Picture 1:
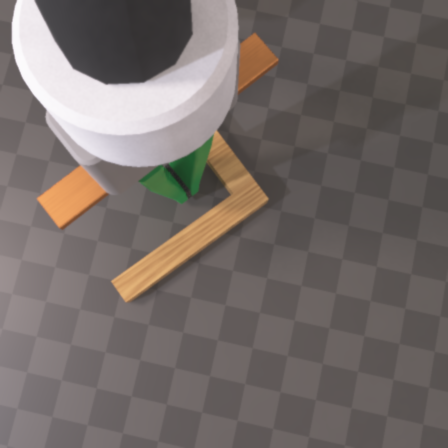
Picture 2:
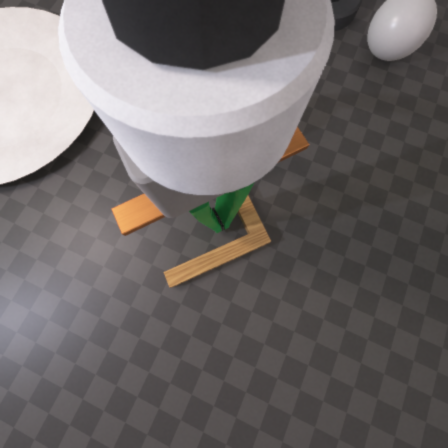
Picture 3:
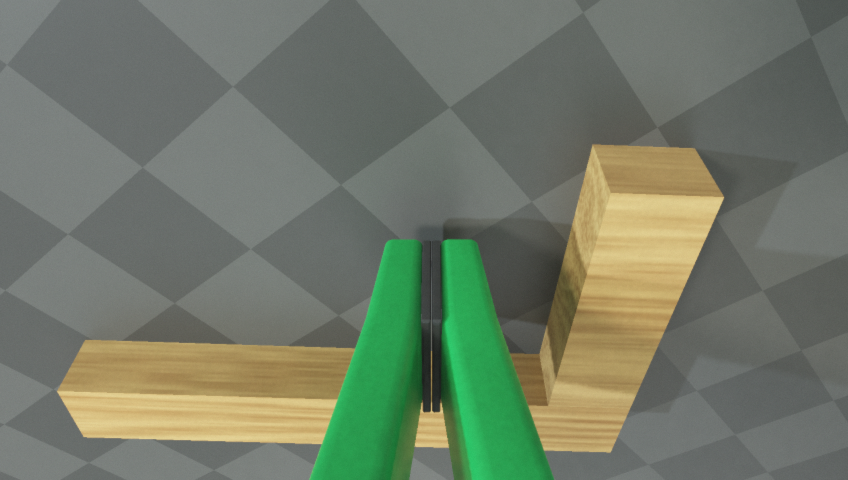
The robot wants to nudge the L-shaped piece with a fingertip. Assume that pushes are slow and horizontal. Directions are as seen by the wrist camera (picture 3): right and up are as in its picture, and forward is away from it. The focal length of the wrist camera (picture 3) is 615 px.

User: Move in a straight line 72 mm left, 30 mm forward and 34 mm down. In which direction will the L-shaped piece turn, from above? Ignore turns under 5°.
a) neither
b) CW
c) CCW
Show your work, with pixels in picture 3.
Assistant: The push goes from [431, 288] to [108, 430].
In picture 3, it goes mostly left.
The center of mass is at [424, 367]. Projected to the push's height, it's at [424, 372].
The push's line passes above the center of mass.
Pushing left, above the center of mass, turns it counterclockwise.
Answer: c
